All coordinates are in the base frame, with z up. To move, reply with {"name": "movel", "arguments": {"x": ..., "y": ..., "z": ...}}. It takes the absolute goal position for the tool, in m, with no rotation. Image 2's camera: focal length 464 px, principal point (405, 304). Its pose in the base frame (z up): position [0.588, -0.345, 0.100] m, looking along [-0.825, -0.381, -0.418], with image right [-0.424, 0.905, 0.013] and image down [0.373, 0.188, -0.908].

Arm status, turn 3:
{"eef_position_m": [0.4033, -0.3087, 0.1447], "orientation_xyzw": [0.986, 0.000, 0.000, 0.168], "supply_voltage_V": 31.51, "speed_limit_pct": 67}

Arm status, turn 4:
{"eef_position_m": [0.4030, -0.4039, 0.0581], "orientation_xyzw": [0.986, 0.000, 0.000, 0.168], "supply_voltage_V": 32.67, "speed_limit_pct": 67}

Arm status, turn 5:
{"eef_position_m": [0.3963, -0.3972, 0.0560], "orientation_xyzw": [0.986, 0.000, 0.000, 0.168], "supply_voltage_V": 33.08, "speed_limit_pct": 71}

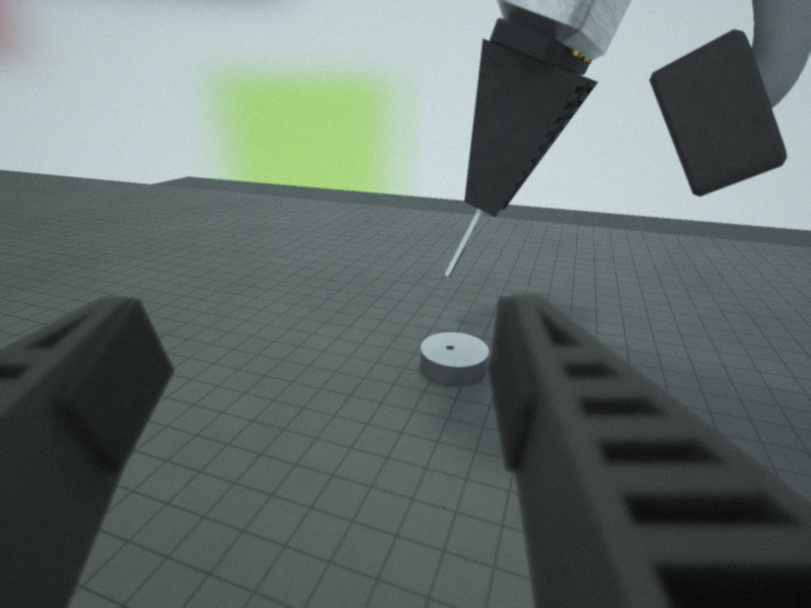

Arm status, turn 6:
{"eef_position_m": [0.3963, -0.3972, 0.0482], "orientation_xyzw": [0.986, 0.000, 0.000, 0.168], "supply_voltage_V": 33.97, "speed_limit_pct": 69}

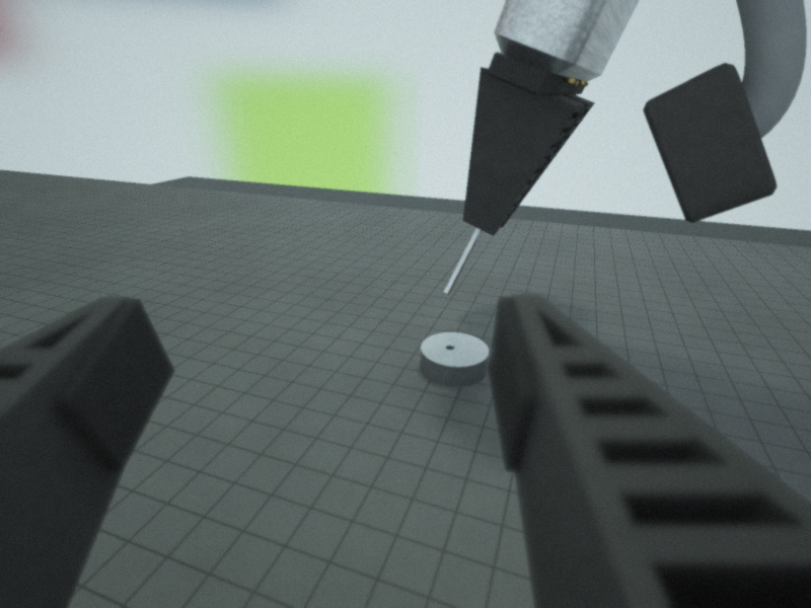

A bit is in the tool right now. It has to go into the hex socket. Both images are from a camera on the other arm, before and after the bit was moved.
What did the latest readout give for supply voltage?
33.97 V
